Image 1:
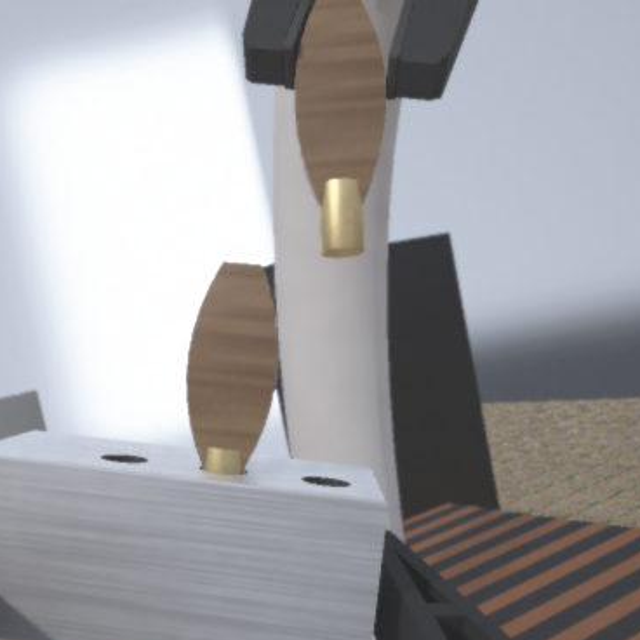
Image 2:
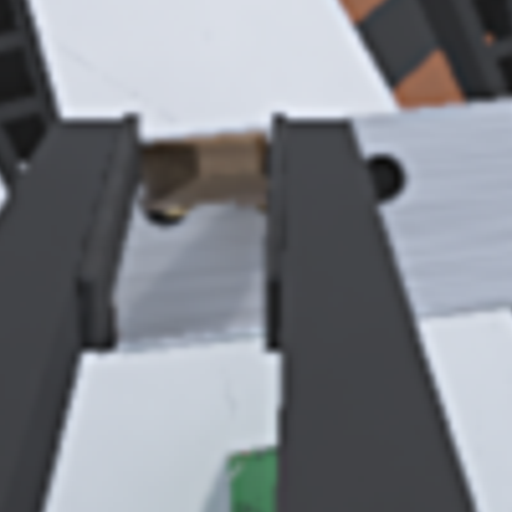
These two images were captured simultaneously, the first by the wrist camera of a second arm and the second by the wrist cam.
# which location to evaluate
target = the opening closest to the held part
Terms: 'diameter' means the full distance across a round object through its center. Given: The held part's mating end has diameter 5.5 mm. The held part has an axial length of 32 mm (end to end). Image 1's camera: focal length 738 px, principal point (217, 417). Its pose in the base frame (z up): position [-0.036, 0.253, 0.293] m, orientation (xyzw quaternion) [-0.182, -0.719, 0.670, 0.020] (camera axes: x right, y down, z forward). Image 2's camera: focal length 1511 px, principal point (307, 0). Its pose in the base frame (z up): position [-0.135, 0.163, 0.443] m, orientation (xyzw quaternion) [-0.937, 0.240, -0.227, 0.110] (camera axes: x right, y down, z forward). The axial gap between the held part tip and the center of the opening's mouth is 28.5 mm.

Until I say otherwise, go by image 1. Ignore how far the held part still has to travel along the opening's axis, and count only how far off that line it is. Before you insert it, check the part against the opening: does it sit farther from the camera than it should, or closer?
Farther

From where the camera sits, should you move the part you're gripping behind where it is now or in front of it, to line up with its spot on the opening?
In front

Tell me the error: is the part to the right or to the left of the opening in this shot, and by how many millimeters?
To the left, 1.0 millimeters

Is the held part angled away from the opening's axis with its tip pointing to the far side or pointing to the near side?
Near side
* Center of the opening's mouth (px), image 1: (325, 481)
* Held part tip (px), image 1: (342, 253)
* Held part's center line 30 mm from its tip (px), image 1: (337, 13)
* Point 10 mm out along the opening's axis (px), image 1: (334, 402)
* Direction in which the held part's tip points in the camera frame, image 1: [0.02, 1.00, 0.01]
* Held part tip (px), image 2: (175, 187)
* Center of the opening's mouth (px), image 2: (165, 201)
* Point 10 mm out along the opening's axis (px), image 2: (164, 189)
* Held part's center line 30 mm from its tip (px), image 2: (225, 159)
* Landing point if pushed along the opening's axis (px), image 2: (175, 221)
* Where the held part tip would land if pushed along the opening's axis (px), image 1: (318, 477)
